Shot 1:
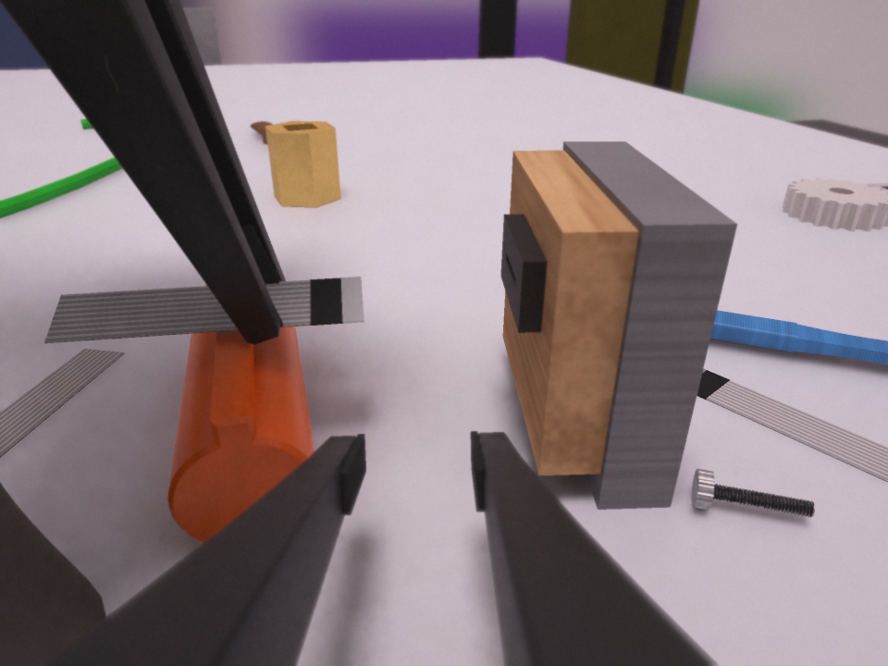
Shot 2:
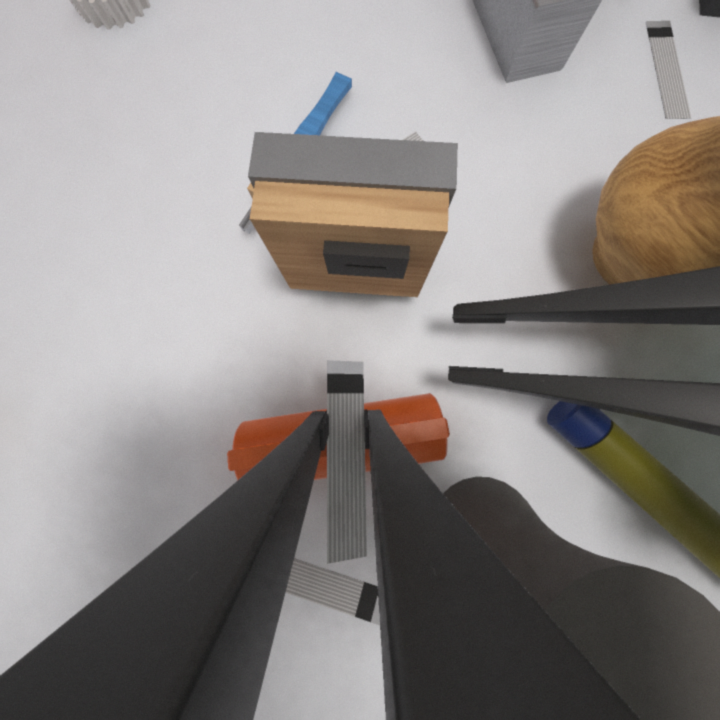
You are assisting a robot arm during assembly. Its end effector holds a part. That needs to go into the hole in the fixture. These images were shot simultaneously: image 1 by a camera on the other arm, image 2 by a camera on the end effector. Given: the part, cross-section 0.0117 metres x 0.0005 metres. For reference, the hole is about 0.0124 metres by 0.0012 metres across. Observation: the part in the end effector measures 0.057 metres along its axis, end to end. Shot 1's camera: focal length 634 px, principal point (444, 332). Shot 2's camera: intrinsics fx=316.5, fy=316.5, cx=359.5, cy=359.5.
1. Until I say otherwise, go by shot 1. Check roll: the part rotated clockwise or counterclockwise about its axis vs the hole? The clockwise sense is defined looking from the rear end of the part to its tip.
Clockwise

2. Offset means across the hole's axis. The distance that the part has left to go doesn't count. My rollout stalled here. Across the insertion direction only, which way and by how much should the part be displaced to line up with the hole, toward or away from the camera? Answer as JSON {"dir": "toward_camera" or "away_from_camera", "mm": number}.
{"dir": "toward_camera", "mm": 7}

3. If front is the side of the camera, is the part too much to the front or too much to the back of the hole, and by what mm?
Too much to the back, 7 mm.

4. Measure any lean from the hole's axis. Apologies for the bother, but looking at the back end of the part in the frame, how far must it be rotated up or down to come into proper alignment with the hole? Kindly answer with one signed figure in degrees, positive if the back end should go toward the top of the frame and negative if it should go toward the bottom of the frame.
+3°

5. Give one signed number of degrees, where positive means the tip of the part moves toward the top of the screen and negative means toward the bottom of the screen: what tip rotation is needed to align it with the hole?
-3

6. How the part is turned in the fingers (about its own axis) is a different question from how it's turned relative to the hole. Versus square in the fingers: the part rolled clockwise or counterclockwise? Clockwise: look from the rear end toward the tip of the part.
Clockwise

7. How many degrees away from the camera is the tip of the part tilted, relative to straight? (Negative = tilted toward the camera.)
5°

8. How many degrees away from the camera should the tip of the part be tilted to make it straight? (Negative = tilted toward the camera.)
-5°

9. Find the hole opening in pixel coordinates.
(510, 269)

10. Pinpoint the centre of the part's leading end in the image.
(362, 298)

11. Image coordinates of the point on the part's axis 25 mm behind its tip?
(230, 307)

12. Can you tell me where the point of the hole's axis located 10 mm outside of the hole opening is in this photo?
(456, 270)

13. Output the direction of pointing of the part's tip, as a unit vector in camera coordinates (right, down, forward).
[0.99, -0.07, 0.12]

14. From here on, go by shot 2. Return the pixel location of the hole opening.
(365, 267)

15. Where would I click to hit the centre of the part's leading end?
(345, 361)

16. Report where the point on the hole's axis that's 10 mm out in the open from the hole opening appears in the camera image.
(363, 298)

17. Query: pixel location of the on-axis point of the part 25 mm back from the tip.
(346, 443)

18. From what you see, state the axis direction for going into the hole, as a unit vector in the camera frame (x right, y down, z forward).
[0.08, -0.98, 0.17]

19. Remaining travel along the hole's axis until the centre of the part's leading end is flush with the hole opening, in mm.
28 mm

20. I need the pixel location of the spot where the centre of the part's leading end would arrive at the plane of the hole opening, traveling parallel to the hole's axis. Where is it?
(352, 276)

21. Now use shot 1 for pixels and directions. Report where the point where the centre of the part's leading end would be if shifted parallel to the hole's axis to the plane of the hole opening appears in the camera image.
(505, 296)
